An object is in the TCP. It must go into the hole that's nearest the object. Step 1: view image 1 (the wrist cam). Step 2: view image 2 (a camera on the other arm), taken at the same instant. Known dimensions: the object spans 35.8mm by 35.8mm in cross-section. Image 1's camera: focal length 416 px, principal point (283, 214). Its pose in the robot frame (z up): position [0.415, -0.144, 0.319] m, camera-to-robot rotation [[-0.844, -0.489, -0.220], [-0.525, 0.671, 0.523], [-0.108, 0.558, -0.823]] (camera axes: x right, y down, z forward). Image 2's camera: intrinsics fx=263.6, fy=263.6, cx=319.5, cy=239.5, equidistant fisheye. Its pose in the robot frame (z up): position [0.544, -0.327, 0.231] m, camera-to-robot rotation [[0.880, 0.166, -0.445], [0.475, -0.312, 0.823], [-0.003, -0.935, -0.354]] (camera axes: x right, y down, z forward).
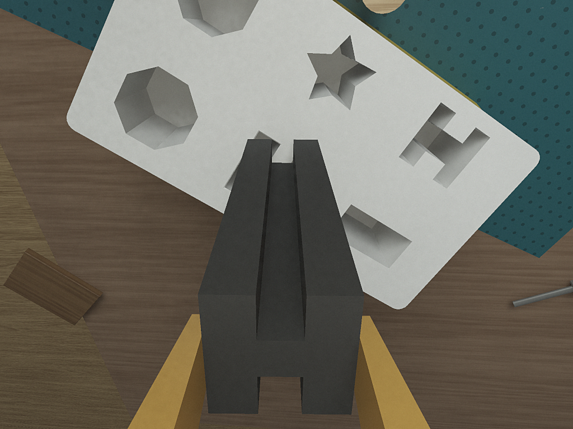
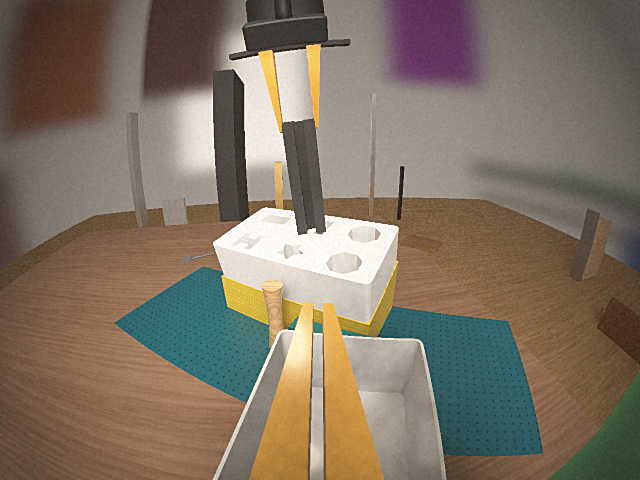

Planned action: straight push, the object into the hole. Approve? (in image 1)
Not yet. Roll the object 32° clockwise, as seen from its rear end. Move the object 6.1 mm to the left and 3.8 mm further from the camera. Then slide it straight in.
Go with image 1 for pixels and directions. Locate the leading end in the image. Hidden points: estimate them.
(282, 172)
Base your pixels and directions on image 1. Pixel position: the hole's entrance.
(270, 177)
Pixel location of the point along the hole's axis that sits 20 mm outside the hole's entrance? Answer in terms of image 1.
(269, 191)
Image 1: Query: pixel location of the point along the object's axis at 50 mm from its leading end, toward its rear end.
(282, 210)
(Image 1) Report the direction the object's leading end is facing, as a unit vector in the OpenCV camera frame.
[0.00, -0.41, 0.91]
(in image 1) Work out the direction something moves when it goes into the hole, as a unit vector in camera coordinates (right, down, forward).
[0.00, -0.41, 0.91]
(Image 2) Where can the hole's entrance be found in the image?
(316, 225)
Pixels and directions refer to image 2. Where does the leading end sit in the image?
(311, 226)
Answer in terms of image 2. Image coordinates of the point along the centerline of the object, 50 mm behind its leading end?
(306, 191)
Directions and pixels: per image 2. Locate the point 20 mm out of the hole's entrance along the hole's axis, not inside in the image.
(314, 212)
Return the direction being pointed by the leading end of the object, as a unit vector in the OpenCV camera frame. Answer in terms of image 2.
[0.10, 0.85, 0.51]
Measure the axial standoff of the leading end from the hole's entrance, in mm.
1.3 mm
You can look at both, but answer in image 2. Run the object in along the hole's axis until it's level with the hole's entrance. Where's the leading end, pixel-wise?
(311, 227)
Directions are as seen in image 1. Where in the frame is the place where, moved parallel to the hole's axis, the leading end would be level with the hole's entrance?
(282, 171)
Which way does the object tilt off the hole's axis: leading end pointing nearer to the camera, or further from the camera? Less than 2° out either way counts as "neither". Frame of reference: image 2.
neither
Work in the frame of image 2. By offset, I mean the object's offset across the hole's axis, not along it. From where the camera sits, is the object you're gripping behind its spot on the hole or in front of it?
In front
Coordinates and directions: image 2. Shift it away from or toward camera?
Away
